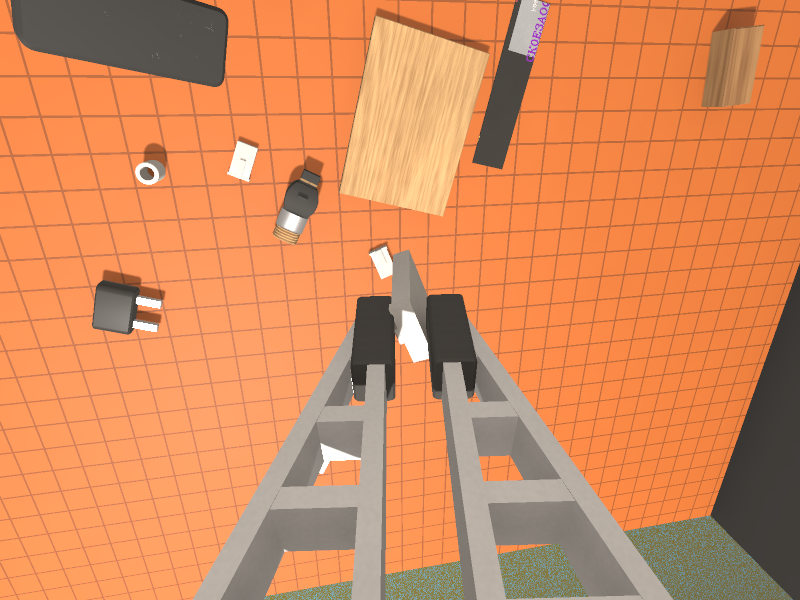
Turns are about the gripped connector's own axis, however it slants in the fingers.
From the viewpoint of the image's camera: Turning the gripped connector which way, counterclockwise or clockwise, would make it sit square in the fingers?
clockwise
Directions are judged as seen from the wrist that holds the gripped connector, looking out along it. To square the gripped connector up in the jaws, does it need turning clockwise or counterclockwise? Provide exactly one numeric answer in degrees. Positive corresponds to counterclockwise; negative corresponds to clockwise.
-18.9
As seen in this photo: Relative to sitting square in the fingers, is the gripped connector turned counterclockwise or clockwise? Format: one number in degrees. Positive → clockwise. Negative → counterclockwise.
-18.9
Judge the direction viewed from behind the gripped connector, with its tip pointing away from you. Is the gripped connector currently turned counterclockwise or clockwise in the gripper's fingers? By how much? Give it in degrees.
18.9° counterclockwise
